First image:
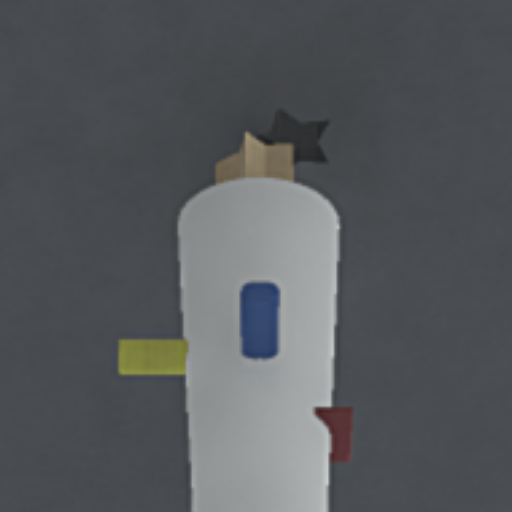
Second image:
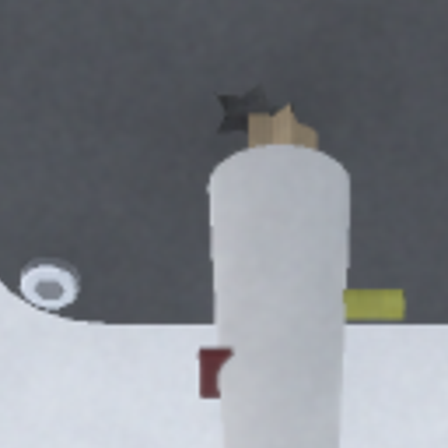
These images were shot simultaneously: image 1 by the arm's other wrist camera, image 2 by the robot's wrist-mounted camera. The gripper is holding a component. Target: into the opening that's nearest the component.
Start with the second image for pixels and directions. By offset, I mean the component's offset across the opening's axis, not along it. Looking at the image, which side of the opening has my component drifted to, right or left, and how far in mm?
Right, 2 mm
